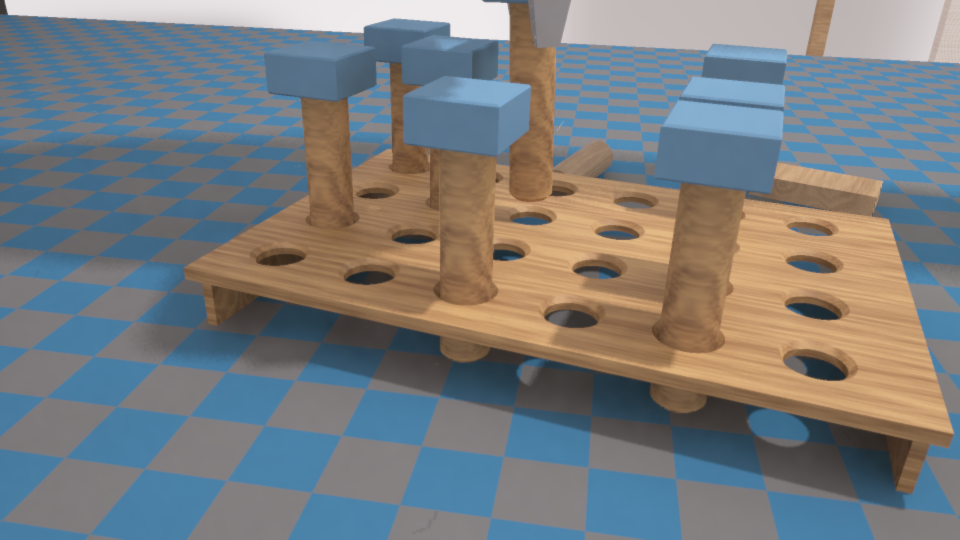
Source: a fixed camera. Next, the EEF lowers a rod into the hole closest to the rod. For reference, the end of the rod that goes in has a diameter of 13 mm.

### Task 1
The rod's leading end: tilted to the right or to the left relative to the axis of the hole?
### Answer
right
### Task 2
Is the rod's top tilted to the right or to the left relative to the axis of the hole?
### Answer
left
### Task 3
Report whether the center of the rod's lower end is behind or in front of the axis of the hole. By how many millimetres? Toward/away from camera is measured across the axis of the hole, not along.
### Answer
in front, 2 mm
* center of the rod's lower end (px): (530, 195)
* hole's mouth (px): (530, 215)
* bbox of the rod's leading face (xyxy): [513, 189, 547, 201]
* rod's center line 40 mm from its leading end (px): (532, 61)
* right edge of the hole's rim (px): (552, 216)
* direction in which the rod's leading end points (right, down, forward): [0.02, 0.89, 0.45]
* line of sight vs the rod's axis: 69°
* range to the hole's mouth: 23.3 cm
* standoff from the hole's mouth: 7 mm
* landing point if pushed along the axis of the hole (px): (529, 217)
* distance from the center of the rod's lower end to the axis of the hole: 2 mm
